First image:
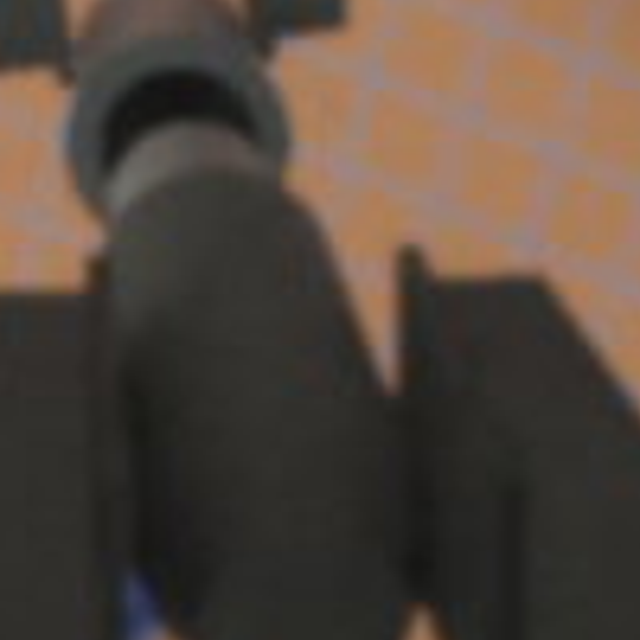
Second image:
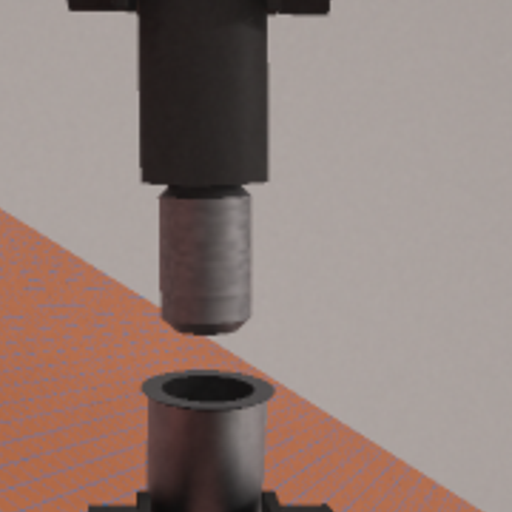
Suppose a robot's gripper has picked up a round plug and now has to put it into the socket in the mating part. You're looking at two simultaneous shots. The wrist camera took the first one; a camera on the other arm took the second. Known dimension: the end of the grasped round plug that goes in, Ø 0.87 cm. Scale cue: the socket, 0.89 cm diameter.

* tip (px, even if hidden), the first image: [190, 193]
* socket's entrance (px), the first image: [178, 144]
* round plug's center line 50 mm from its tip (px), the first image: [305, 620]
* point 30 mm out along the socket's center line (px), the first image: [208, 306]
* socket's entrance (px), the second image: [208, 388]
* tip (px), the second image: [206, 329]
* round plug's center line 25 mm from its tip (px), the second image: [203, 63]
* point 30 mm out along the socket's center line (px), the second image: [215, 68]
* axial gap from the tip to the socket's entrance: 5 mm
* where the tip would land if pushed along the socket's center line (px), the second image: [204, 384]
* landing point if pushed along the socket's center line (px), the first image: [185, 168]

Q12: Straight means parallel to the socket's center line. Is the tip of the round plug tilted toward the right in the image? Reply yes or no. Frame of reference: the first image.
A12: no

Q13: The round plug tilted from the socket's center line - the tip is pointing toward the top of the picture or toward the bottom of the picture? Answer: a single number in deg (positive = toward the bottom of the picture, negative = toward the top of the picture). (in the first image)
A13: -3

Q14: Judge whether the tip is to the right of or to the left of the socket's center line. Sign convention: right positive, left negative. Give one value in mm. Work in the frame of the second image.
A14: 0

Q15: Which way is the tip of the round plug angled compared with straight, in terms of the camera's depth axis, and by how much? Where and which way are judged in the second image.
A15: Toward the camera, 3°

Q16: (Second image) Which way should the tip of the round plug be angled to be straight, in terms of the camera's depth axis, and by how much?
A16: Away from the camera, 3°
